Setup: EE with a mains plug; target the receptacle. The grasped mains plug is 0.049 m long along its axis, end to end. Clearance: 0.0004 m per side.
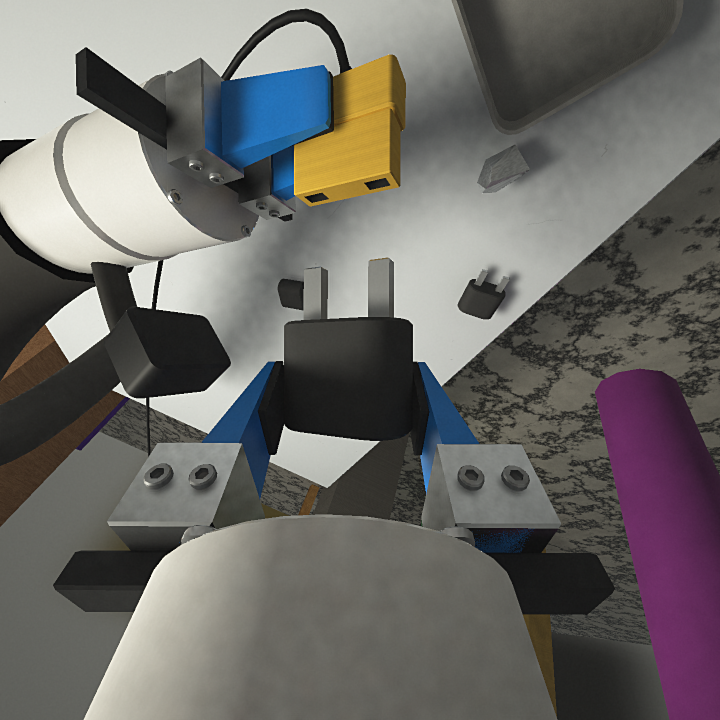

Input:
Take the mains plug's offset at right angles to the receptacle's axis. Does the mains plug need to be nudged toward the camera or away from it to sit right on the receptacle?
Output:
Away from it
